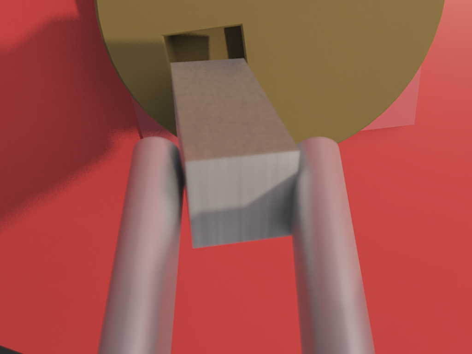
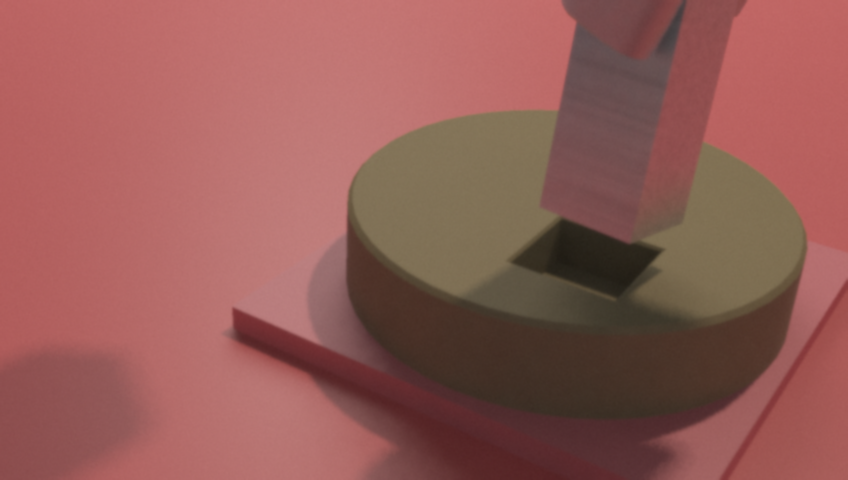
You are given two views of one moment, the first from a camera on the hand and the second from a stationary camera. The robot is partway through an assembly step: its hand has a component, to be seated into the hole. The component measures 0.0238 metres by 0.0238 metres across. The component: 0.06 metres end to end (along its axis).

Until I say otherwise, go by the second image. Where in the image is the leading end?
(611, 215)
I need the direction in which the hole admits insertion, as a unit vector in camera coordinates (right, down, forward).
[-0.04, 0.86, 0.50]
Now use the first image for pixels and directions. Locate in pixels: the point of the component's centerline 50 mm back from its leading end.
(235, 177)
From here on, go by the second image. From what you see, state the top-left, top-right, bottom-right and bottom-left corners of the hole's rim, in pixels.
(509, 260), (562, 216), (662, 249), (615, 299)
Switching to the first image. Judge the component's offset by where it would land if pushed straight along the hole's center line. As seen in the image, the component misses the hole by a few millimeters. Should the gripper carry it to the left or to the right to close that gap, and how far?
To the left, 1 mm
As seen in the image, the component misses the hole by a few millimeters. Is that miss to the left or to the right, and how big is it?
To the right, 1 mm
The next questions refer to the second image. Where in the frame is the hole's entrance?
(587, 255)
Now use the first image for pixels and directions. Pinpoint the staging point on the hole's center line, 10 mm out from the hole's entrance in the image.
(206, 80)
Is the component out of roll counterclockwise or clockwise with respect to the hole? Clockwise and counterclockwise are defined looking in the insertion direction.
Clockwise
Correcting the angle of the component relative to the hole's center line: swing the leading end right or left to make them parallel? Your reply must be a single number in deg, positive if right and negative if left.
+10
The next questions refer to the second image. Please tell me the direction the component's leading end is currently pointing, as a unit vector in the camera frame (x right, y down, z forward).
[-0.15, 0.92, 0.36]
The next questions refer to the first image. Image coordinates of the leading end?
(208, 95)
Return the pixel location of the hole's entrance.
(208, 69)
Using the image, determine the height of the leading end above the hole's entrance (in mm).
12 mm
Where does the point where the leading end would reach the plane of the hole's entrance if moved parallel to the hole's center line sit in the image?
(210, 81)
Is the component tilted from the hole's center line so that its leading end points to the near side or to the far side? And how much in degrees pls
Far side, 3°
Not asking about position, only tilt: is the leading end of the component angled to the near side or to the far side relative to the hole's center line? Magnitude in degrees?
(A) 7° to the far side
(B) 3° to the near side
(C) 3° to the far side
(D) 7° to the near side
C
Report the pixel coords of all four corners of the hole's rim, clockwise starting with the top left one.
(163, 36), (240, 25), (250, 98), (179, 107)
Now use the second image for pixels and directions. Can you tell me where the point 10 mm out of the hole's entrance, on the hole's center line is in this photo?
(592, 217)
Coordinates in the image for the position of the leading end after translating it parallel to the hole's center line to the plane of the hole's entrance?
(604, 261)
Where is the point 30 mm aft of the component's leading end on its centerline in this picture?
(640, 86)
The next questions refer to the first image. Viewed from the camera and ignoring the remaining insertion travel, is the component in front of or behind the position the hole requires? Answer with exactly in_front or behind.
behind
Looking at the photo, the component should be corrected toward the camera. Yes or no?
Yes
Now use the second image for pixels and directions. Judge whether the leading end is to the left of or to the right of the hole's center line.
Right
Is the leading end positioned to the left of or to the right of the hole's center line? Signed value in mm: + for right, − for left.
+4
